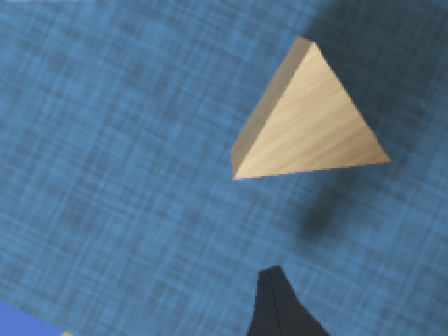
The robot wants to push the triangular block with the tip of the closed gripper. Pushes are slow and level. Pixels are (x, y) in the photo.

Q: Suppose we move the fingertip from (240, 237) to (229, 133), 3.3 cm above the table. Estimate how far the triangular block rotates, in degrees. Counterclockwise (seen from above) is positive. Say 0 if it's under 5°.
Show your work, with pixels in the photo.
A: In the photo, it goes mostly up.
The center of mass is at (304, 116). Projected to the push's height, it's at (309, 123).
The push's line passes left of the center of mass.
Pushing up, left of the center of mass, turns it clockwise.
Answer: -34
